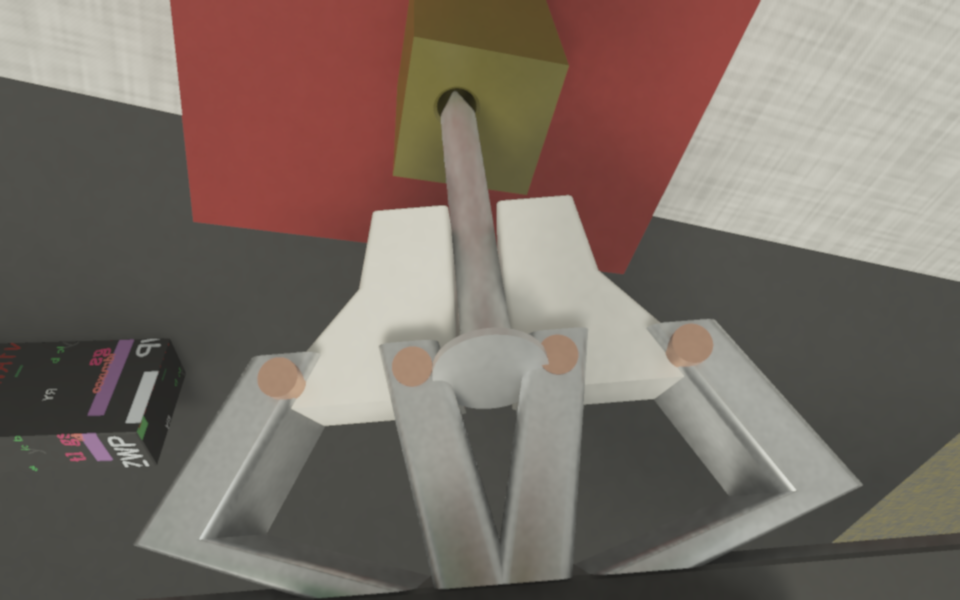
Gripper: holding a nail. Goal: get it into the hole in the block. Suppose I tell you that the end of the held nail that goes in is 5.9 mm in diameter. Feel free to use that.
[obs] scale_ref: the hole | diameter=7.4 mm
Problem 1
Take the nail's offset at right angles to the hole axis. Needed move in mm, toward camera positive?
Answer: -3 mm
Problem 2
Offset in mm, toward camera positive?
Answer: 3 mm
